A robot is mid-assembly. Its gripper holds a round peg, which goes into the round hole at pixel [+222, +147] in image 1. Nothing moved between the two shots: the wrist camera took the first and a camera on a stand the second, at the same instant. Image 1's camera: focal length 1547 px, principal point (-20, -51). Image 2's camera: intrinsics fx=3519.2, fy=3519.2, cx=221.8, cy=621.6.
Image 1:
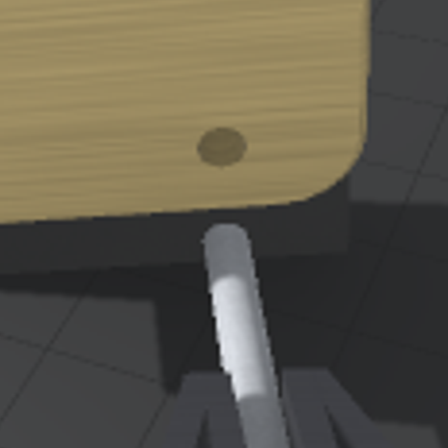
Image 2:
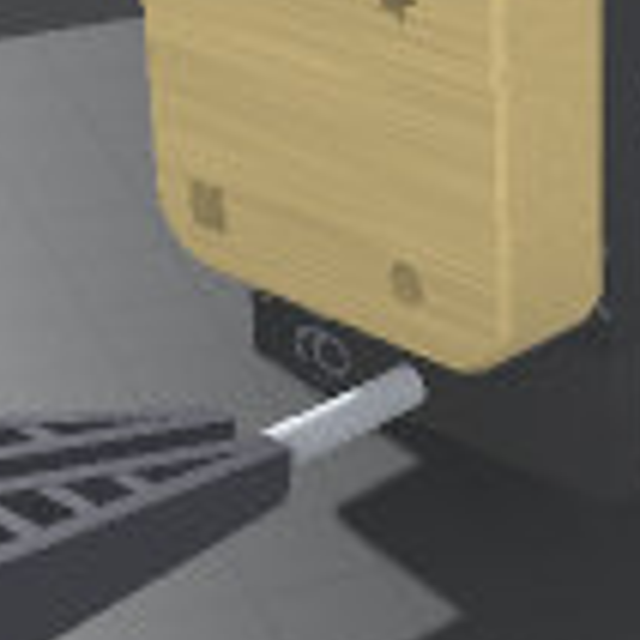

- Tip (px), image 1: (225, 240)
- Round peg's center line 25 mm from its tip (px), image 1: (259, 432)
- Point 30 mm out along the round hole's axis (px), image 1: (265, 376)
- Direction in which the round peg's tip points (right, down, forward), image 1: [0.02, -0.49, 0.87]
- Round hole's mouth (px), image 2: (406, 285)
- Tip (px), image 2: (409, 385)
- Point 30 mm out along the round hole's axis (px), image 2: (187, 388)
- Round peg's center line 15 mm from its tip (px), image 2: (304, 437)
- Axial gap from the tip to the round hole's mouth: 0 mm
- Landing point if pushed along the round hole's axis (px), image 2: (410, 384)
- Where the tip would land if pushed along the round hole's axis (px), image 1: (225, 239)

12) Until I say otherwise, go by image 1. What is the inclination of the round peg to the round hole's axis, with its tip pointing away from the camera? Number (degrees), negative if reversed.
0

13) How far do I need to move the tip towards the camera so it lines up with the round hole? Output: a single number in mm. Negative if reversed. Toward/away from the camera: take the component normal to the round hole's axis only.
+11

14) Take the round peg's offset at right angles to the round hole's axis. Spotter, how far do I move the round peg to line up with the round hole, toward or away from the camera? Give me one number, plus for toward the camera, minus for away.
+11 mm
